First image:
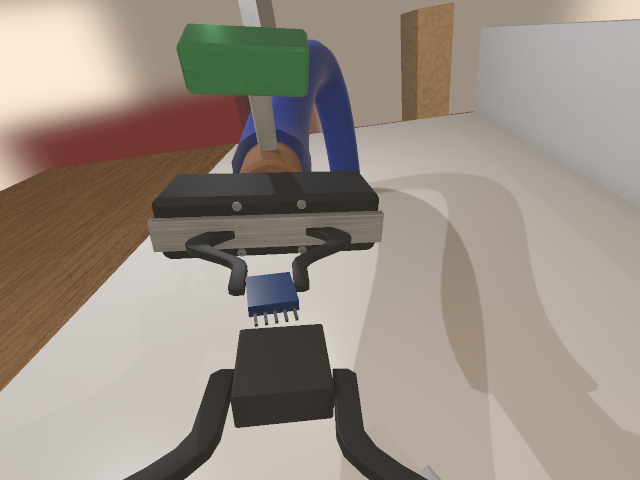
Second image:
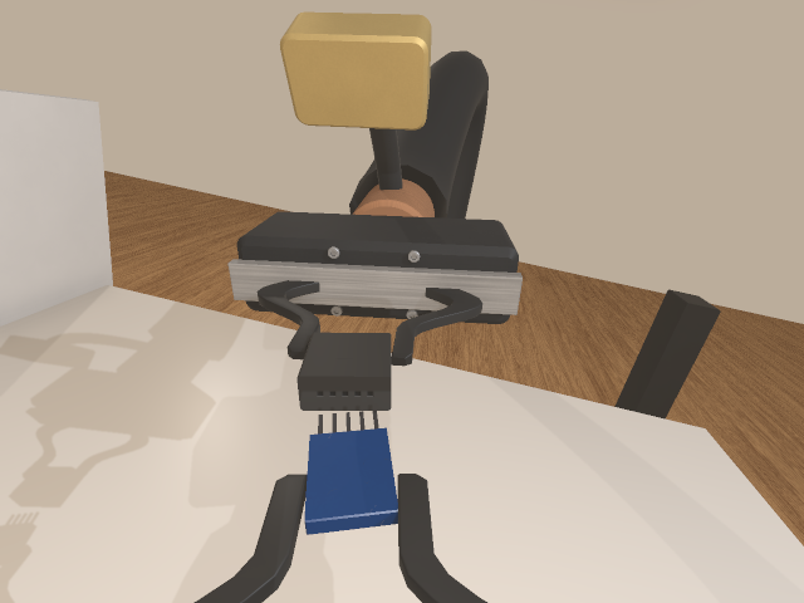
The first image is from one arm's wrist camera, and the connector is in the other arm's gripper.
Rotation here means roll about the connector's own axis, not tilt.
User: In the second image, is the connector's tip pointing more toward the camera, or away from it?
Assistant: Away
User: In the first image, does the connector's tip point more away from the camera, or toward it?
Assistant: Toward
